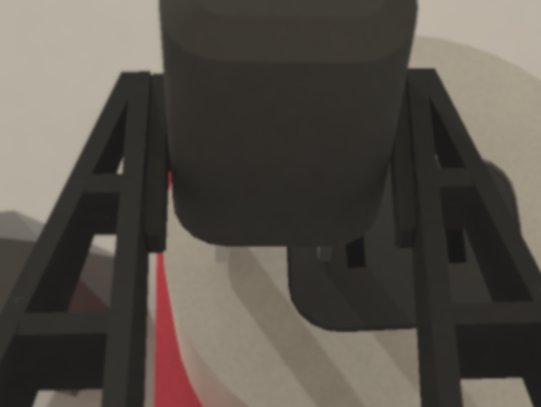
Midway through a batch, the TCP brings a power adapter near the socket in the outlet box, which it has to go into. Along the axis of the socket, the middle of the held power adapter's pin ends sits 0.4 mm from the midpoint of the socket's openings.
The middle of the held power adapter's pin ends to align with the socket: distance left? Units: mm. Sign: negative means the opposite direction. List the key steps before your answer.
Tip at (272, 240), socket at (405, 239)
Gap along the axis ≈ 0.4 mm
Pushed straight in, it lands at (272, 241)
Its miss has a component of 132.0 px left
Scale that way ≈ 7.95 px/mm
Offset = 132.0 / 7.95 = 16.6 mm
=> -16.6

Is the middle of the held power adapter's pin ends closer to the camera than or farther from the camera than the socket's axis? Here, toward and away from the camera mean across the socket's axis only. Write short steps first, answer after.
Tip at (272, 240), socket at (405, 239)
Gap along the axis ≈ 0.4 mm
Pushed straight in, it lands at (272, 241)
Its miss has a component of 10.4 px closer to the camera
Scale that way ≈ 7.14 px/mm
Offset = 10.4 / 7.14 = 1.5 mm
=> Closer

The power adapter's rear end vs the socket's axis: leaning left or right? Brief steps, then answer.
Tip at (272, 240)
30 mm back along its center line: (280, 110)
If it were straight, that would be at (269, 111)
The difference has a component of 10.8 px right
At about 9.39 px/mm, that's 10.8 / 9.39 = 1.2 mm
Its rear end leans asin(1.2 / 30) = 2° that way, so its tip points left
=> Right

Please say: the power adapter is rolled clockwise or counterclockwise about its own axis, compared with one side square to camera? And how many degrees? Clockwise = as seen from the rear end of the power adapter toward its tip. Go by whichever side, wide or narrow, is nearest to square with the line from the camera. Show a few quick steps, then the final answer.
Across its tip, its midline runs from (215, 240) to (329, 240)
Square to the camera, that would run from (215, 237) to (329, 243)
So it's rolled about 3° counterclockwise
=> 3 degrees counterclockwise

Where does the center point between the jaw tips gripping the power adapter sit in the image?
(279, 82)

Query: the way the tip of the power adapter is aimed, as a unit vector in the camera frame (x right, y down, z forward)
[-0.09, 0.56, 0.83]

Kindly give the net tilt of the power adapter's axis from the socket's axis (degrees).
2
